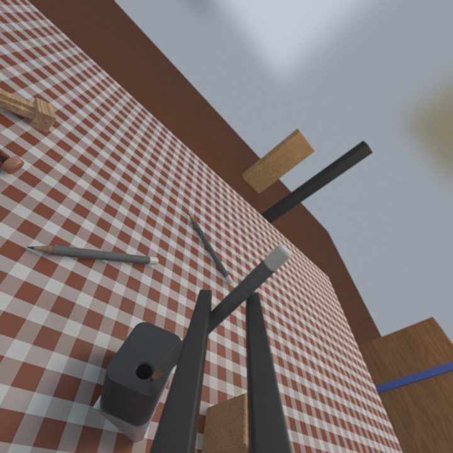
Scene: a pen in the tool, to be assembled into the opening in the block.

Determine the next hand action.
Tilt the pen's back end 20 deg left and 3 deg toward the camera, pivoting on its leading end. Shift the pen 5.3 mm left and 5.6 mm away from the camera. Then guide it straight in.
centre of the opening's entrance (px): (144, 370)
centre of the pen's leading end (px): (150, 381)
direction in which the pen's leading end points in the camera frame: [-0.63, 0.70, 0.33]
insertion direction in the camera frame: [-0.33, 0.84, 0.44]
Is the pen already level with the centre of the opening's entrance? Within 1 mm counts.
yes
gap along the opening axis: 0.3 mm
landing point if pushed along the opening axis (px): (149, 381)
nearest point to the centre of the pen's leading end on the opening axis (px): (144, 370)
